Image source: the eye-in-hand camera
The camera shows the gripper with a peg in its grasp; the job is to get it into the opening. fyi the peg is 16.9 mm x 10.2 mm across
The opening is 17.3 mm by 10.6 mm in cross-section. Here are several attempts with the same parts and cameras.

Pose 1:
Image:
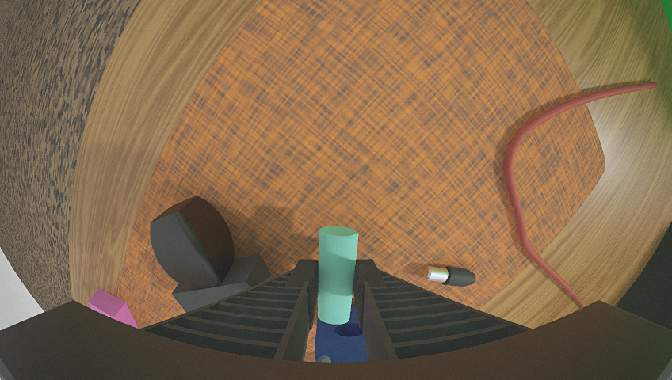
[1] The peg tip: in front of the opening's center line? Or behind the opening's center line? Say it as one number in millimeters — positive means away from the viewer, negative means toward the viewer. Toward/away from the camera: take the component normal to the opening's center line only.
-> -0.4

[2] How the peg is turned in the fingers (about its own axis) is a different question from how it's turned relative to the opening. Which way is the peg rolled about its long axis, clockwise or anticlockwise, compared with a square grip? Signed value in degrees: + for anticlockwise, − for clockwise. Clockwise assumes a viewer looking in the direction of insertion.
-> -8

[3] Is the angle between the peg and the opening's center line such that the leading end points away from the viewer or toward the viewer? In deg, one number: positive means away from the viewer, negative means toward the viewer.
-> -3

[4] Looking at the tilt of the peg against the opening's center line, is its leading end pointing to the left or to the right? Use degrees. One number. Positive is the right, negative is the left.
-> -2

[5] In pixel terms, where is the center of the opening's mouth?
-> (349, 329)

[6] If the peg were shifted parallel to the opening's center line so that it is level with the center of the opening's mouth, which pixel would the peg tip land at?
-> (333, 329)

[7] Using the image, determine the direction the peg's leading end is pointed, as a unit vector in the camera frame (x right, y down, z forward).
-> [-0.05, 0.95, 0.30]

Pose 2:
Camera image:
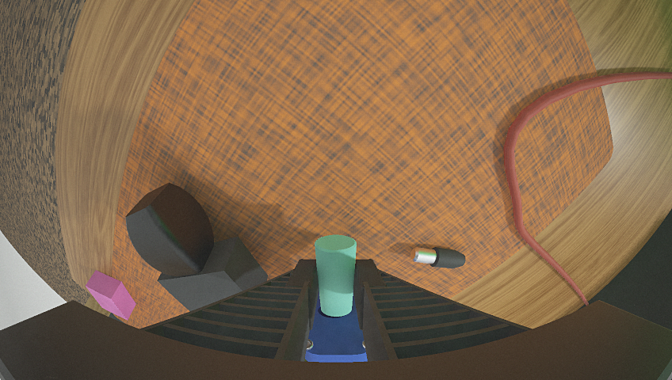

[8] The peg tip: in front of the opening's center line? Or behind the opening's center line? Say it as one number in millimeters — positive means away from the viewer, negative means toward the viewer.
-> -0.4

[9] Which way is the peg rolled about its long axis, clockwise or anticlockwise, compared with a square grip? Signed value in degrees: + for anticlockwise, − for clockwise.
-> 0

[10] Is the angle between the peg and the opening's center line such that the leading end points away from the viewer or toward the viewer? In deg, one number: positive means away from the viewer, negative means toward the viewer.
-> 0

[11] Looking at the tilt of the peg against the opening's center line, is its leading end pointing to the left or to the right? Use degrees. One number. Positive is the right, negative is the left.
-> 0

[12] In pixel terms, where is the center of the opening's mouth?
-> (333, 310)

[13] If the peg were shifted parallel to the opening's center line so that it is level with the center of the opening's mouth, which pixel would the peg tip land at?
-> (336, 310)

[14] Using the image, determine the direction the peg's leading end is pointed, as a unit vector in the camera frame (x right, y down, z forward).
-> [0.01, 0.84, 0.54]

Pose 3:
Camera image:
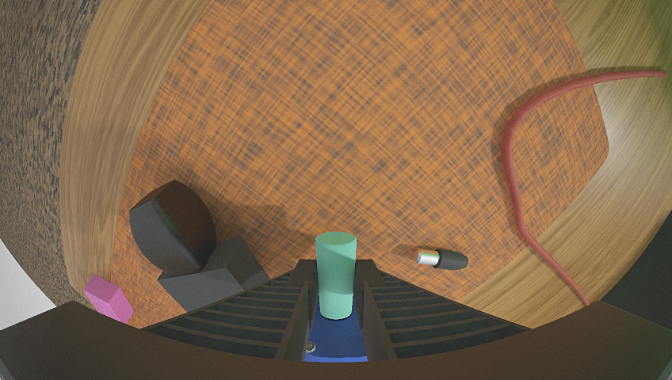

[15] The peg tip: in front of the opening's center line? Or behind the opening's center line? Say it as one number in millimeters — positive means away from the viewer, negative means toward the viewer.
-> 0.1

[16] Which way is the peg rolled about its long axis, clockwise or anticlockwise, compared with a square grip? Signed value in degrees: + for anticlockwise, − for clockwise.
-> 0

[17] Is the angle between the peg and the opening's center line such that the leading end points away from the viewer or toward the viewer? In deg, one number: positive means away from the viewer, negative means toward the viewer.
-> 0

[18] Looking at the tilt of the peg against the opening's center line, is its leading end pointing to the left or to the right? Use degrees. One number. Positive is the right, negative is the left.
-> 0

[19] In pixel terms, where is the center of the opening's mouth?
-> (335, 313)

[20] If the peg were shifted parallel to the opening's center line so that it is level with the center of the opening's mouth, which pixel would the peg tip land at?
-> (335, 312)

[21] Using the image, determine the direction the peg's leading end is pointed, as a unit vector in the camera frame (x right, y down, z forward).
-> [0.00, 0.89, 0.46]

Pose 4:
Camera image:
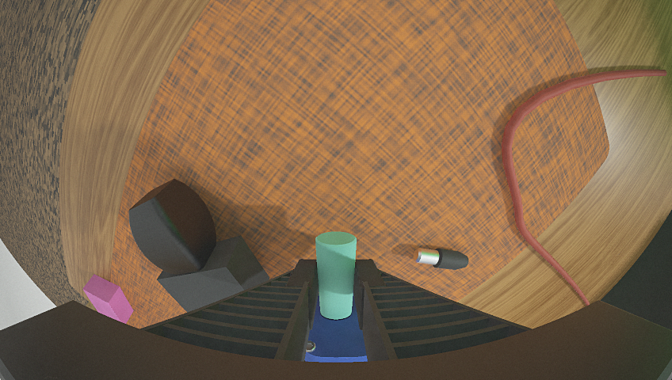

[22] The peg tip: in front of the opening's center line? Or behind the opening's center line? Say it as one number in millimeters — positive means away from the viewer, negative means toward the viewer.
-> 0.0

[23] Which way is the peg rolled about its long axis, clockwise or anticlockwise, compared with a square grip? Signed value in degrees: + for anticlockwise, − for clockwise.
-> 0

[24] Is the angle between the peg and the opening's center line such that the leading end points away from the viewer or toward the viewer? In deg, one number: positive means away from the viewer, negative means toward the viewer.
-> 0

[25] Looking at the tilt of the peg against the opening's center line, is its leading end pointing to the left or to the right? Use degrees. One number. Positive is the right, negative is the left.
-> 0

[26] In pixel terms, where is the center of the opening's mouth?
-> (335, 312)

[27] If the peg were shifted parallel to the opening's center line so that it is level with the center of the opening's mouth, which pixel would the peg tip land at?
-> (335, 312)

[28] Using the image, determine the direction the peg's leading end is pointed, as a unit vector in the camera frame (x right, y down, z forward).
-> [0.00, 0.89, 0.46]

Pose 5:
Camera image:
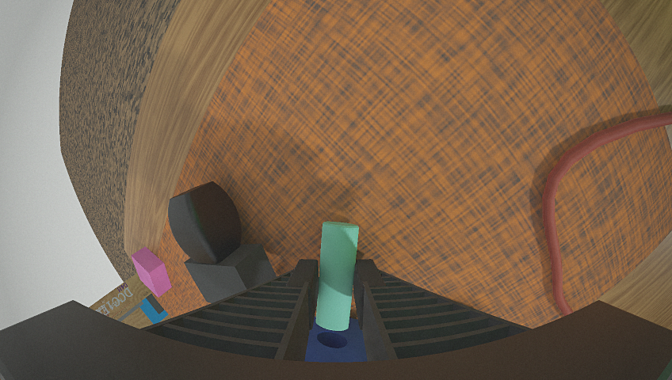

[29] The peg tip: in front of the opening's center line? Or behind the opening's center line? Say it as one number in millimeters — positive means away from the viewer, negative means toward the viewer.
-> 0.0

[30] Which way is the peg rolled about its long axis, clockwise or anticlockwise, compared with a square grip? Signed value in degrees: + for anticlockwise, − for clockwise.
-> -18

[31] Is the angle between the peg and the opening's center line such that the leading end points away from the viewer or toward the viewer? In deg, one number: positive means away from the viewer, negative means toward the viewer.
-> -21

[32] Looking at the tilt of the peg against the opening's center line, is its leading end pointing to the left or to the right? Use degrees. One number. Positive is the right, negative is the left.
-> -4

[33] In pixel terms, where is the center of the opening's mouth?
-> (331, 339)

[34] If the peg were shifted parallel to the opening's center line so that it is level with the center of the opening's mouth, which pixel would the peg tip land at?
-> (331, 339)

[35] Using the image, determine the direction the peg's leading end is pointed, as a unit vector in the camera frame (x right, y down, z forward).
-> [-0.08, 1.00, 0.02]

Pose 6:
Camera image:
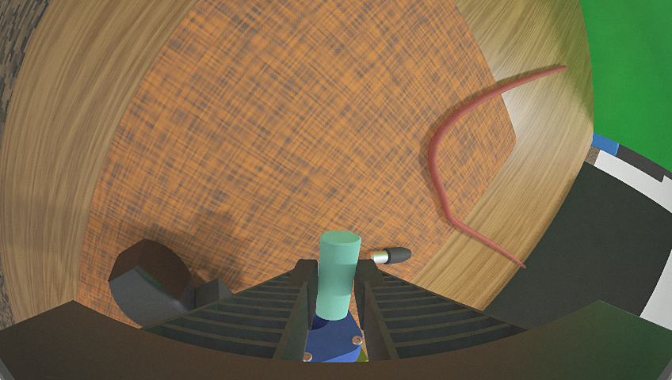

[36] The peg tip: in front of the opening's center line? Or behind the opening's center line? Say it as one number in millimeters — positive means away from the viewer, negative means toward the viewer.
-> -7.8

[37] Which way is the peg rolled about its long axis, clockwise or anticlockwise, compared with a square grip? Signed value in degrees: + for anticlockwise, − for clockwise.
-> 0

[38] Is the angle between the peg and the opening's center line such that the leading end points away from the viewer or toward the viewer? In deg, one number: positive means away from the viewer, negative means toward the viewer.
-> -1

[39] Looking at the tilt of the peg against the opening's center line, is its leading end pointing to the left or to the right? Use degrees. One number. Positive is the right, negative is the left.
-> -4

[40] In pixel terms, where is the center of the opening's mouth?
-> (315, 322)

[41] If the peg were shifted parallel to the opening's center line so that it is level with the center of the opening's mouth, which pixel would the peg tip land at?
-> (331, 332)

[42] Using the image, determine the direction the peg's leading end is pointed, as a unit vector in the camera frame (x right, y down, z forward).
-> [-0.09, 0.90, 0.43]

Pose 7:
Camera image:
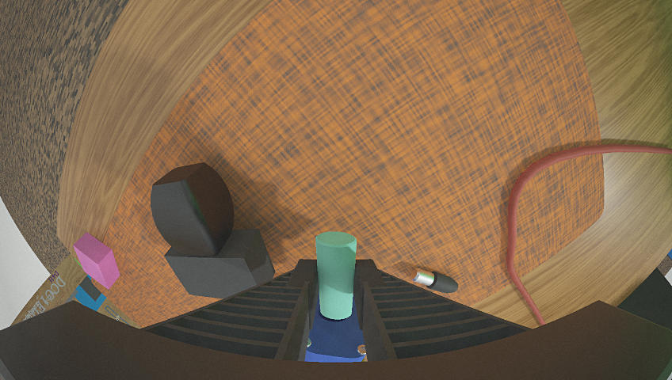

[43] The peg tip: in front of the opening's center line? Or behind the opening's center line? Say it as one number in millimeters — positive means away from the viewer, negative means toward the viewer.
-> -4.7

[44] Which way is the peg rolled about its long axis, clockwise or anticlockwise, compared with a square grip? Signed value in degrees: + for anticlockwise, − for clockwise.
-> -6

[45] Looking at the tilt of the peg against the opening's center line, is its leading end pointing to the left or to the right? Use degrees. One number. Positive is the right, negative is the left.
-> 11

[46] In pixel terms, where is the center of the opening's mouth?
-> (332, 314)

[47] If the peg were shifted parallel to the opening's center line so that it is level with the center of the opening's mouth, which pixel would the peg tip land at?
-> (332, 321)

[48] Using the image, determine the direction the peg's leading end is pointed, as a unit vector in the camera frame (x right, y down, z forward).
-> [0.00, 0.89, 0.46]

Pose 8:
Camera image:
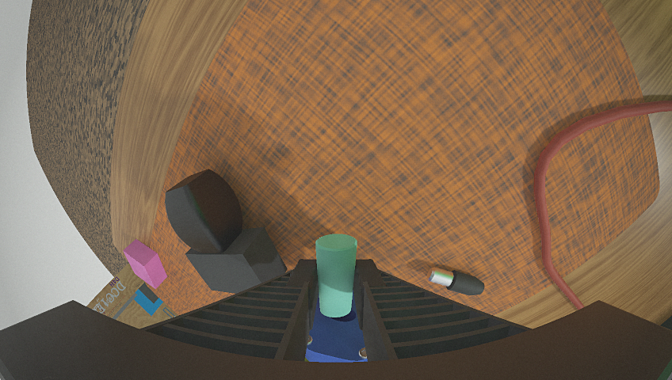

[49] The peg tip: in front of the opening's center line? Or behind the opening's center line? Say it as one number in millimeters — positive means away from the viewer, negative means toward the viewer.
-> -1.0

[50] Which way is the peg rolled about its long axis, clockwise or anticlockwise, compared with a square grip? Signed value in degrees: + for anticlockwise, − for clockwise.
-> 4

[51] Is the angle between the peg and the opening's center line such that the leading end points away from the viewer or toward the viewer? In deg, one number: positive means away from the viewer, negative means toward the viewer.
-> 2

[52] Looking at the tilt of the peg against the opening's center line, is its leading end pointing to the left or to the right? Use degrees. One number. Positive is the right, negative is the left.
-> 0

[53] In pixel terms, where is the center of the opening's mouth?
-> (341, 313)

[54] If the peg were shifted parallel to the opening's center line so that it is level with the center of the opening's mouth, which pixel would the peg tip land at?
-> (335, 314)

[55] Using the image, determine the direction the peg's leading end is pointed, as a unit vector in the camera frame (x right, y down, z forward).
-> [-0.01, 0.86, 0.52]
